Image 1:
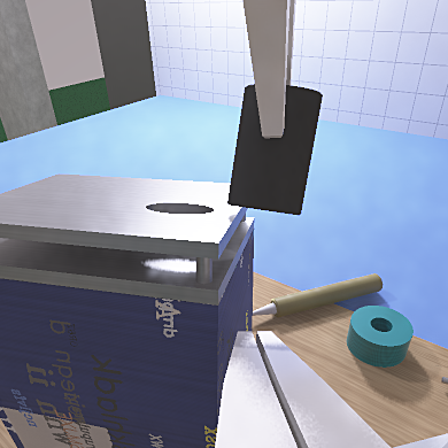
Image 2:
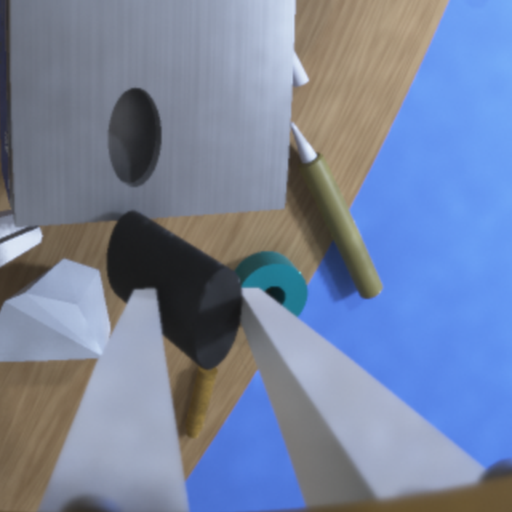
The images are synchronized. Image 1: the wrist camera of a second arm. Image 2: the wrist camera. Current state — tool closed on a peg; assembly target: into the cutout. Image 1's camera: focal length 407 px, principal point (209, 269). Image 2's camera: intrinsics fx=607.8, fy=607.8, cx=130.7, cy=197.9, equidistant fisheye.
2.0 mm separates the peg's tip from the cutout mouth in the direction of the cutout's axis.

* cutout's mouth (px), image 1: (179, 208)
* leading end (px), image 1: (263, 210)
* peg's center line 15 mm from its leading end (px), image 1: (271, 162)
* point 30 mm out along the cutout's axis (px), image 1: (176, 115)
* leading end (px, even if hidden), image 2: (128, 255)
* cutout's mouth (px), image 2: (135, 138)
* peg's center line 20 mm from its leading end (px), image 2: (173, 288)
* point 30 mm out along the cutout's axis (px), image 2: (175, 162)
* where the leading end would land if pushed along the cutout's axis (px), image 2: (126, 252)
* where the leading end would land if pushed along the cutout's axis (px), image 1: (263, 216)
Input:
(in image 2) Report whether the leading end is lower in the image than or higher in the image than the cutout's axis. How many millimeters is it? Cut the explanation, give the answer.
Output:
28.9 mm lower
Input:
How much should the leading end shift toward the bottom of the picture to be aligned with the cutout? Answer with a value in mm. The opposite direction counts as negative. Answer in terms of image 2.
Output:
-28.9
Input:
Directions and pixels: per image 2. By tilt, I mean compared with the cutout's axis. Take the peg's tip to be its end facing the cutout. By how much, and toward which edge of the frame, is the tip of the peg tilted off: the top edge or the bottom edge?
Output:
5° toward the top edge
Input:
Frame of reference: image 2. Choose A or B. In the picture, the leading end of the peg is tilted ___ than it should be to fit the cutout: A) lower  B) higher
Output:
B
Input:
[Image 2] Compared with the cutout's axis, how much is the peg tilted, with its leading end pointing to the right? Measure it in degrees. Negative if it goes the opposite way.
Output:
-16
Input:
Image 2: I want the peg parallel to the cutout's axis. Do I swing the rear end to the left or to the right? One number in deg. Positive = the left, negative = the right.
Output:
16
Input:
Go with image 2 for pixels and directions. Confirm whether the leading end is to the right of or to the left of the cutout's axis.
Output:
left
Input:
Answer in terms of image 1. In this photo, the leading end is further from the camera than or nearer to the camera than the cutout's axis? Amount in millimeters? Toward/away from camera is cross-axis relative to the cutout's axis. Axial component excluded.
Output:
8.1 mm nearer
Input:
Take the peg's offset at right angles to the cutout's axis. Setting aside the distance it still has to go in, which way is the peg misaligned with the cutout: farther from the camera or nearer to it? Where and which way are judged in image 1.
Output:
Nearer
